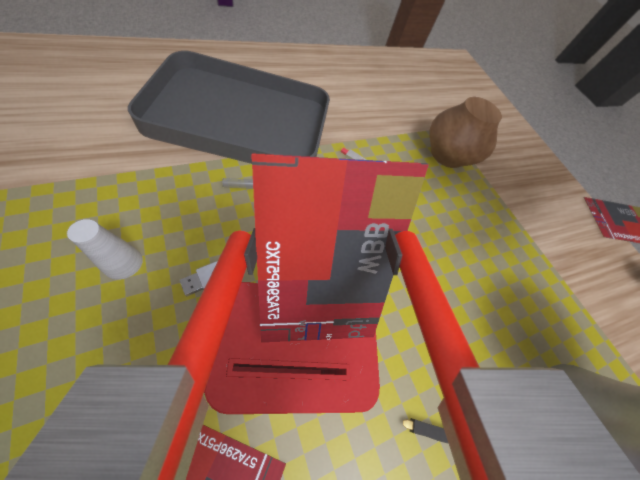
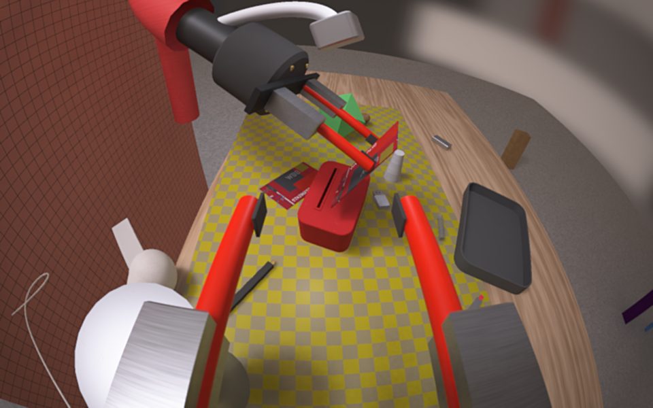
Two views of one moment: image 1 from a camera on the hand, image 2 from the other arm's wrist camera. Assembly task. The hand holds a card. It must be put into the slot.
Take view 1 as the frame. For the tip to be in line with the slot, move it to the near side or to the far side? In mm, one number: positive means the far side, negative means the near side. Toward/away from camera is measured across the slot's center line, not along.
-11.2

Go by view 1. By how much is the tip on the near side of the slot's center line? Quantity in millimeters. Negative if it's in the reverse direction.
-11.2

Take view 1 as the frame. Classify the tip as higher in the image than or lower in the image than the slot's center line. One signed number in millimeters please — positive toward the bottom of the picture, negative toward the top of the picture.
-10.7

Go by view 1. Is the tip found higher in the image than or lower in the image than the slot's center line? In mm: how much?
higher, 10.7 mm

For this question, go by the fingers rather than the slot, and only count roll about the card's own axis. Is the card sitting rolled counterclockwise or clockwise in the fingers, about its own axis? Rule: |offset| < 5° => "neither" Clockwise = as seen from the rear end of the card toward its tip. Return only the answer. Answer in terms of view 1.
counterclockwise

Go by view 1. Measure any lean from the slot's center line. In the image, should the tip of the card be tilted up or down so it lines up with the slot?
up

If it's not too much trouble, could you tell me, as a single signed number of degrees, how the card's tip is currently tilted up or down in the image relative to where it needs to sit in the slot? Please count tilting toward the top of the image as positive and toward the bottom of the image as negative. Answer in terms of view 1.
-32°

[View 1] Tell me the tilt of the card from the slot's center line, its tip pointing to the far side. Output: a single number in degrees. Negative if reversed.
9

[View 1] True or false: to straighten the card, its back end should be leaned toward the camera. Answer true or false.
false

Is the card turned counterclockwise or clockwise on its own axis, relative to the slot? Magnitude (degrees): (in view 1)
counterclockwise, 1°

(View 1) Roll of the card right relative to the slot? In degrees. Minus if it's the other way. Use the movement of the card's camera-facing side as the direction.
1

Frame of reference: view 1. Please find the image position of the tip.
(319, 339)

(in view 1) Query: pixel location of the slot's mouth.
(293, 369)

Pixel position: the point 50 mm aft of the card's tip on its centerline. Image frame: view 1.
(330, 255)

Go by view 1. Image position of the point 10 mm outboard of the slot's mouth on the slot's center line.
(300, 369)

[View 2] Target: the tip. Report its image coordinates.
(337, 190)

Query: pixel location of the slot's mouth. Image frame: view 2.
(327, 186)

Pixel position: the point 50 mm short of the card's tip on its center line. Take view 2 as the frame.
(369, 159)

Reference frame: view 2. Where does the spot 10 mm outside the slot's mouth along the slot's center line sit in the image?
(327, 180)

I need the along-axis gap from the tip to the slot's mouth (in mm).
10.7 mm

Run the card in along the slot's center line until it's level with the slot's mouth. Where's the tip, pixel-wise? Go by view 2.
(336, 196)

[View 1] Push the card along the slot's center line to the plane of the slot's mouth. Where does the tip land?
(311, 341)
